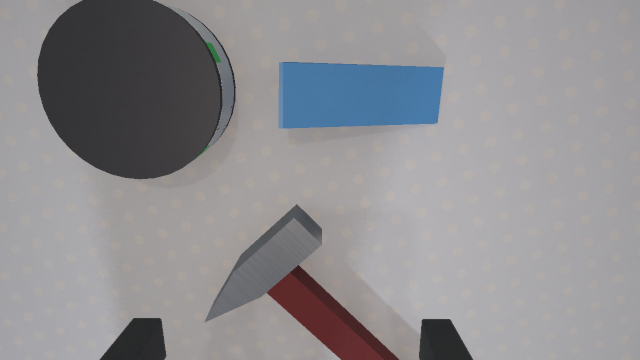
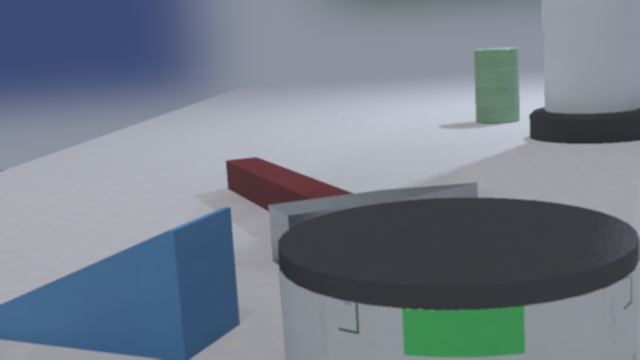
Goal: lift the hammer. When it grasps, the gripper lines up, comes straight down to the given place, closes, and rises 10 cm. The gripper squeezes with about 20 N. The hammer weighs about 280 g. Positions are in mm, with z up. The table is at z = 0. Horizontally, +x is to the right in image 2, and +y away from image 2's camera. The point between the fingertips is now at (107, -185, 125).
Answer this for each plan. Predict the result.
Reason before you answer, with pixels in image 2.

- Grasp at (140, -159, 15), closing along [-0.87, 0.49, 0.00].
Open fingertips: (276, 209) and (454, 220)
Their height above the table: 15 mm
Way in: clear.
The fingers overlap it by 7 mm from their tips.
Width at the pads: 39 mm
Once gripped, the pads press on it about 30° from head-on.
Weight: about 280 g
Center of mass: (353, 221), 9 mm horizontally from the middle of where it's gripped
The pads can hold that.
Answer: It's held firmly, and lifts cleanly.
